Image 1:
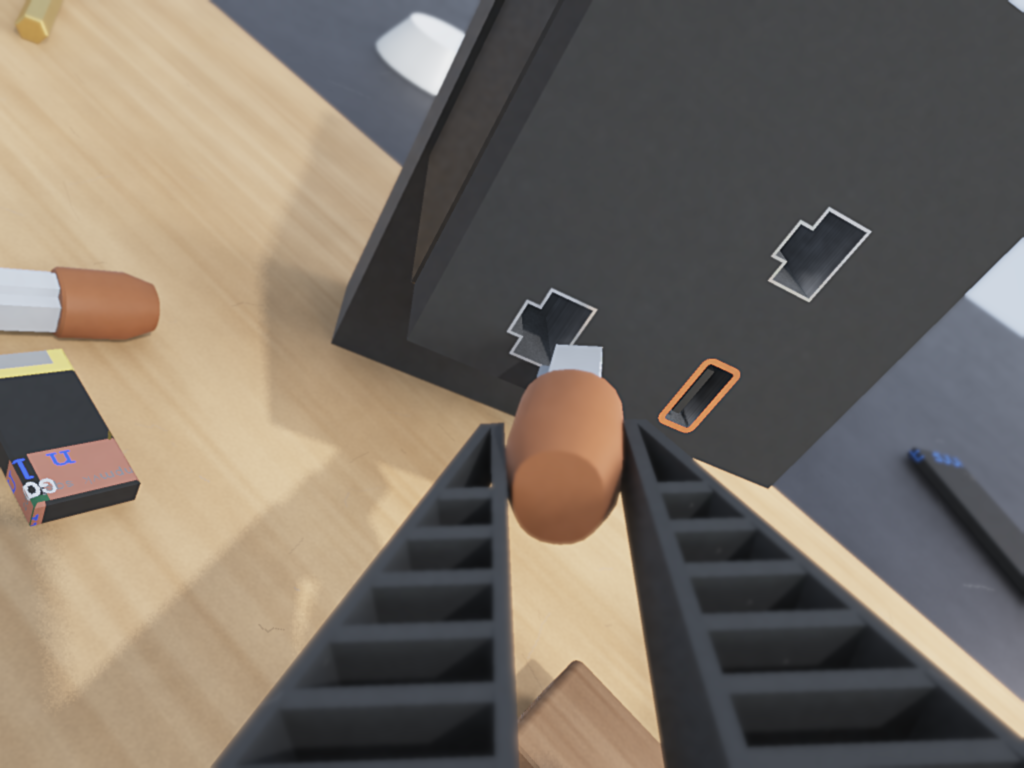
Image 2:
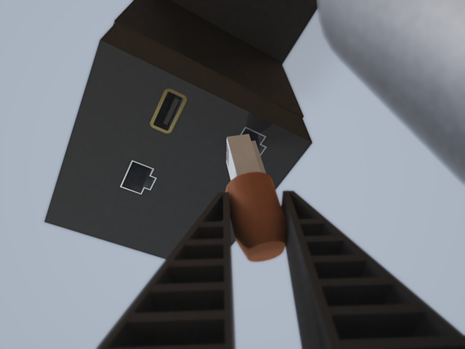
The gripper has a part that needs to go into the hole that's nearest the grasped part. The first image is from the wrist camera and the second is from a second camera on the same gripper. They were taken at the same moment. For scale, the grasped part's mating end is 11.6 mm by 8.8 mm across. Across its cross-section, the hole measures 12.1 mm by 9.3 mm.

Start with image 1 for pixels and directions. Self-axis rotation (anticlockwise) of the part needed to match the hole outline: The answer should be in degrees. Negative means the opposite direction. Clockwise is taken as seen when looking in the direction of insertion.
-28.9
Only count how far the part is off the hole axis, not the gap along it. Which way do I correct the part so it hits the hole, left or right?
left
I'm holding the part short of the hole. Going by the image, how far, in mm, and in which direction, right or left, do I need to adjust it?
2.6 mm, left
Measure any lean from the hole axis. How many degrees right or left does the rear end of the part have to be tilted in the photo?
7.1° right.
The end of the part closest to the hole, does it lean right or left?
It leans right.
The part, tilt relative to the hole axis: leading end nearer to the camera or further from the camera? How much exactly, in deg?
17.6° further
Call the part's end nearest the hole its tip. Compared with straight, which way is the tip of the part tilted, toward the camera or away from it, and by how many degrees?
Away from the camera, 17.6°
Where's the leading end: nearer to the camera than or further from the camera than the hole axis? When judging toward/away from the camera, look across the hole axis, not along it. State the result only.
Further
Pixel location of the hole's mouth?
(552, 331)
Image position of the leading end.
(577, 382)
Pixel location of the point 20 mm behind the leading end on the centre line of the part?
(567, 440)
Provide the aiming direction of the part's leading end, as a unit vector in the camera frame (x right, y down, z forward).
[0.14, -0.35, 0.93]
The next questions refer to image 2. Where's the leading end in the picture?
(236, 147)
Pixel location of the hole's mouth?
(245, 146)
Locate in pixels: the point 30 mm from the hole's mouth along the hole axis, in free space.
(253, 208)
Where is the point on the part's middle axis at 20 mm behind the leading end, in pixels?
(252, 202)
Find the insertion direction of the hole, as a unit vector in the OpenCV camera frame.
[-0.03, -0.60, 0.80]
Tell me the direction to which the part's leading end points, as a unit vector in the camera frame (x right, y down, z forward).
[-0.20, -0.79, 0.58]
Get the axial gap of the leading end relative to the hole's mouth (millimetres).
7.3
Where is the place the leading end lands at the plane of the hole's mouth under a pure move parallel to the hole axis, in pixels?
(236, 135)
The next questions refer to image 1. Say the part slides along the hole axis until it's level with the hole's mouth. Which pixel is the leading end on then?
(572, 354)
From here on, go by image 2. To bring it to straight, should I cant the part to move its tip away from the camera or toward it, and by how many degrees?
Tip away from the camera, 17.1°
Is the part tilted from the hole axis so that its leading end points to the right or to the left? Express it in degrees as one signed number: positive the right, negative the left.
-8.2
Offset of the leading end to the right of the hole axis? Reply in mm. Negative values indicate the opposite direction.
-2.9
